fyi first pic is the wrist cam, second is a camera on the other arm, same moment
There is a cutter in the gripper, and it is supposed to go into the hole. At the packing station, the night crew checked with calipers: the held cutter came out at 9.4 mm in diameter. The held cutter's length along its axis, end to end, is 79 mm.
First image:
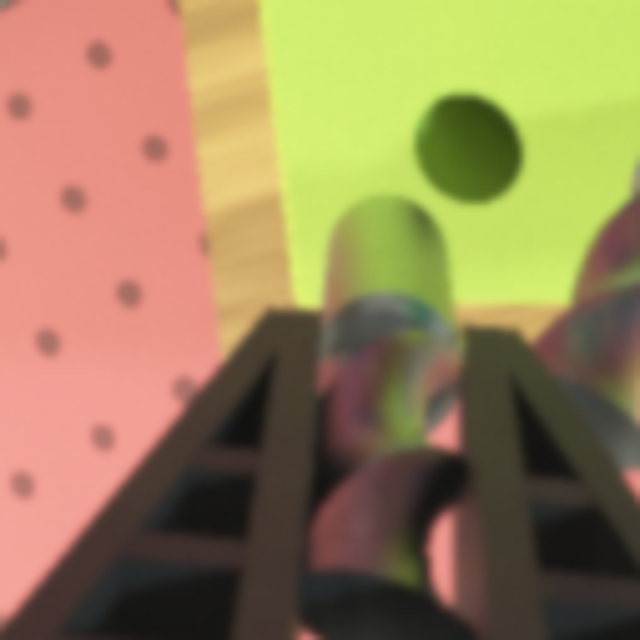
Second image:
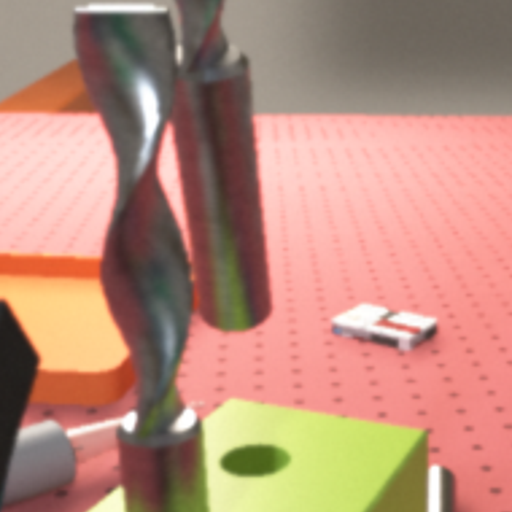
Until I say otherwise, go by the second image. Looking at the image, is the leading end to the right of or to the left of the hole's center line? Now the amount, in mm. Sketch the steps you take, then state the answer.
Leading end at (237, 315), hole at (255, 460)
Gap along the axis ≈ 20.0 mm
Pushed straight in, it lands at (244, 451)
Its miss has a component of 10.1 px to the left
Scale that way ≈ 7.43 px/mm
Offset = 10.1 / 7.43 = 1.4 mm
Answer: Left, 1.4 mm
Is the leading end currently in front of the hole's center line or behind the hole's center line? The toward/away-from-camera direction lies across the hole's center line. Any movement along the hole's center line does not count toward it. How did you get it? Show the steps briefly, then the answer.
The second image: leading end at (237, 315), hole at (255, 460)
The first image: leading end at (387, 254), hole at (468, 148)
Let g be the gap along the axis, d the offset away from the second image's camera, and s the offset to the right in the second image
s ≈ -1.4 mm
In the second image it looks 19.0 mm out along the axis: 0.88 g + 0.47 d = 19.0
In the first image it looks 10.1 mm out along the axis: 0.36 g + 0.9 d - 0.24 s = 10.1
Solving: g = 20.1 mm, d = 2.8 mm
Answer: Behind
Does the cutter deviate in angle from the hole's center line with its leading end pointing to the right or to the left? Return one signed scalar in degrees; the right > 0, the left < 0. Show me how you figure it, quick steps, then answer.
Leading end at (237, 315)
30 mm back along its center line: (210, 101)
If it were straight, that would be at (224, 79)
The difference has a component of 14.7 px to the left
At about 8.89 px/mm, that's 14.7 / 8.89 = 1.7 mm
Its tail end leans asin(1.7 / 30) = 3° that way, so its leading end points to the right
Answer: 3
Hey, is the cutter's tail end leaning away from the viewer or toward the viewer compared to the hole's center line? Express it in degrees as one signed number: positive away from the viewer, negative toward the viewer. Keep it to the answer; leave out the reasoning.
-17
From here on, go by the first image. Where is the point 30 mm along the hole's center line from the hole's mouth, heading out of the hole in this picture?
(369, 262)
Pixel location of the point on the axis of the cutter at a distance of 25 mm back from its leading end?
(387, 332)
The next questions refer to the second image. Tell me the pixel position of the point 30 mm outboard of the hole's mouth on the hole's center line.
(244, 247)
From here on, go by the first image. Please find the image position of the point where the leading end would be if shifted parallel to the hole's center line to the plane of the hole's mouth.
(451, 179)
